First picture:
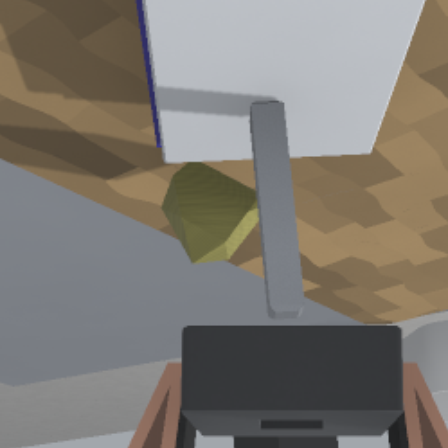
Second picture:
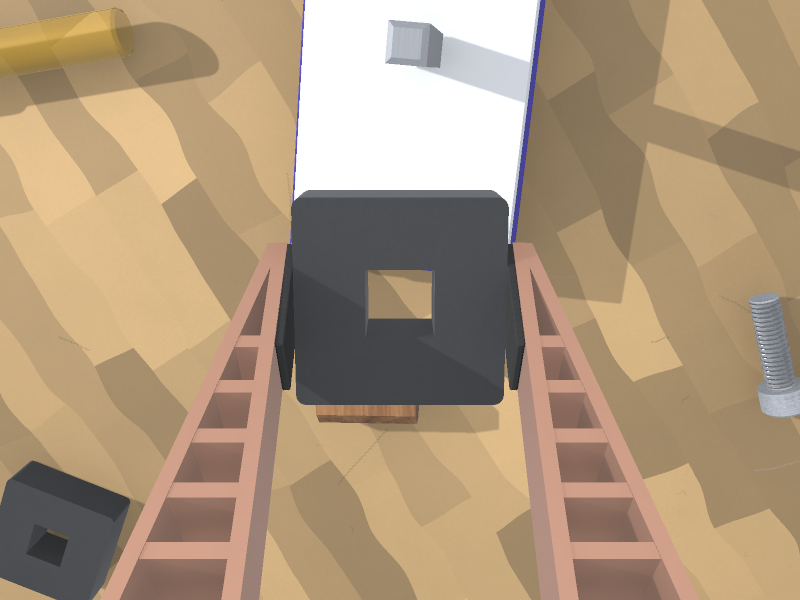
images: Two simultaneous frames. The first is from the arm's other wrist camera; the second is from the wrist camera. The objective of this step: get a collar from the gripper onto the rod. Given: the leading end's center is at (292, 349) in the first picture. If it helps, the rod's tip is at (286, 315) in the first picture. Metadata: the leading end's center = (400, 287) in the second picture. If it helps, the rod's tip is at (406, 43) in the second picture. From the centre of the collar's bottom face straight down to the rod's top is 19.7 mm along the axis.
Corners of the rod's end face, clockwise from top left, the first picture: (275, 312), (299, 310), (297, 318), (273, 319)
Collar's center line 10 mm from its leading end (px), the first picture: (292, 406)
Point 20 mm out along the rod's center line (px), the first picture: (294, 400)
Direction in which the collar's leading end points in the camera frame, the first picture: [0.00, -0.99, 0.14]
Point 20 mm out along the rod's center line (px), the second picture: (396, 39)
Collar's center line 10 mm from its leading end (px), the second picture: (400, 299)
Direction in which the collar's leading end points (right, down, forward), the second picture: [0.00, -0.22, 0.98]
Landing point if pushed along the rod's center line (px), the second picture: (409, 263)
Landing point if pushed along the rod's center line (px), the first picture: (281, 244)
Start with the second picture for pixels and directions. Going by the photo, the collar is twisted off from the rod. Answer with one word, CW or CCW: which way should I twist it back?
CW
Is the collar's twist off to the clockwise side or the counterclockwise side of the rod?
counterclockwise
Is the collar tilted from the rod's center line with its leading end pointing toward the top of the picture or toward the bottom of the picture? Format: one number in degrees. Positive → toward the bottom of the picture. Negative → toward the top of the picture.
+2
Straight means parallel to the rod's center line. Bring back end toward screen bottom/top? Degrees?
Toward screen bottom, 2°
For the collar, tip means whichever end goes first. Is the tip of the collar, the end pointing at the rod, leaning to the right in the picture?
No
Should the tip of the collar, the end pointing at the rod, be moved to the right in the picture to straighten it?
Yes
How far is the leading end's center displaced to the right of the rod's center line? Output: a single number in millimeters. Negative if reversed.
+1
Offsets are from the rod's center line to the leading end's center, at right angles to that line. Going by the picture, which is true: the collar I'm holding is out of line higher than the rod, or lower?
lower
